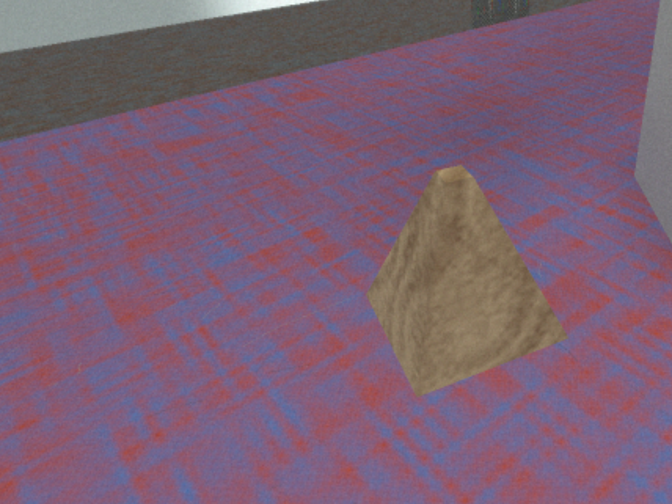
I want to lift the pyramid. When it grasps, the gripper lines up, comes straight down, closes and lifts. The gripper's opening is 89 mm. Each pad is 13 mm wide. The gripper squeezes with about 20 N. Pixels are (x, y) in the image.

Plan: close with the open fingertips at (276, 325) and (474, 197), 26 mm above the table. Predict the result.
It slips out as the fingers close.
